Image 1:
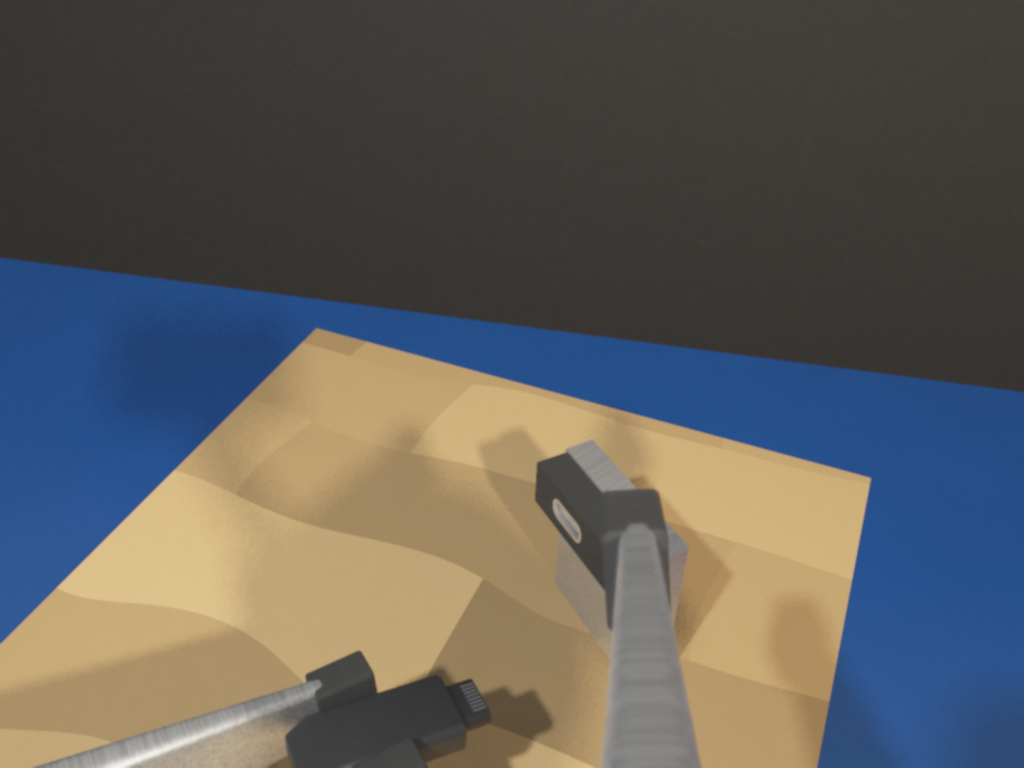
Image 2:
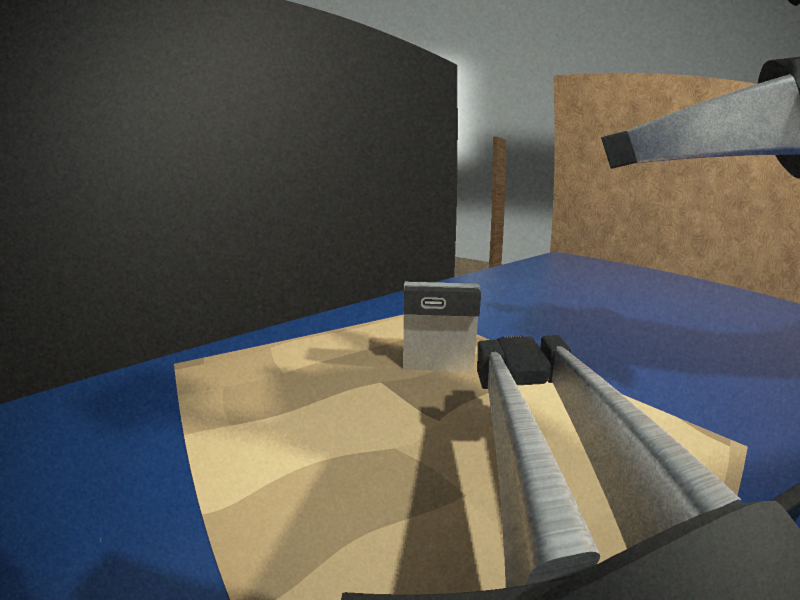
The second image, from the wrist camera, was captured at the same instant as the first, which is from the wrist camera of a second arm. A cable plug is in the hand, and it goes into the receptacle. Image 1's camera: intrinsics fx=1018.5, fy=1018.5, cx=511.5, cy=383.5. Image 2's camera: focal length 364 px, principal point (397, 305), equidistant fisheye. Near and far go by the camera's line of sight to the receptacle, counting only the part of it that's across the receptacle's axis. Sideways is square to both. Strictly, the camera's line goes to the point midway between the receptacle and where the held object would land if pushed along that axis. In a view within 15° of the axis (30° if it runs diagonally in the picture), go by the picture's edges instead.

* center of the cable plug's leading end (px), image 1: (480, 700)
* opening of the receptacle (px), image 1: (566, 520)
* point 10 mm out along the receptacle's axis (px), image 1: (537, 531)
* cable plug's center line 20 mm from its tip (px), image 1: (407, 725)
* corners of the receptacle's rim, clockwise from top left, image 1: (555, 499), (579, 529), (578, 542), (554, 511)
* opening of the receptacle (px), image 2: (433, 303)
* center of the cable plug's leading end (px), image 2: (512, 340)
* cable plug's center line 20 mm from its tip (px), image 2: (519, 353)
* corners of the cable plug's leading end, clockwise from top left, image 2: (499, 336), (524, 335), (524, 343), (499, 345)
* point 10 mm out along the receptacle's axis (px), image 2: (433, 307)
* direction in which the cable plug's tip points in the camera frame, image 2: [0.13, -0.23, 0.96]
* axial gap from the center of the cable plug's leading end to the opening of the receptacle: 4.99 cm
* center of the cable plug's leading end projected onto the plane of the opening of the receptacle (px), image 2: (496, 311)
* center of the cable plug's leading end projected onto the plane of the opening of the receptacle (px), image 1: (643, 629)
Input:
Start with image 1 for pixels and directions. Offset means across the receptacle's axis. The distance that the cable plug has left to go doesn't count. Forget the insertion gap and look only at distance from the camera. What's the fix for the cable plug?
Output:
Move it away from the camera.
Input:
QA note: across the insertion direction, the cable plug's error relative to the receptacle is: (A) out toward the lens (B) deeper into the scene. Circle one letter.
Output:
A
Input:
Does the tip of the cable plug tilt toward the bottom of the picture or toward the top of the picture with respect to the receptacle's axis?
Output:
down
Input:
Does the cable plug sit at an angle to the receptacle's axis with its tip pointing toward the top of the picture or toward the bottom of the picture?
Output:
down
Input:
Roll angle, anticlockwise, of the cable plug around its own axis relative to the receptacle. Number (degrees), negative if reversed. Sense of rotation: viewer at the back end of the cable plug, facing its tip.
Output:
+5
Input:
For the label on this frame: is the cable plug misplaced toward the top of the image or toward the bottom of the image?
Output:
Bottom
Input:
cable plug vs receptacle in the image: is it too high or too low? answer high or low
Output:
low
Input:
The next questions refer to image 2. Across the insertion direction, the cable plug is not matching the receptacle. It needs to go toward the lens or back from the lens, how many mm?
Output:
Toward the lens, 18.8 mm.
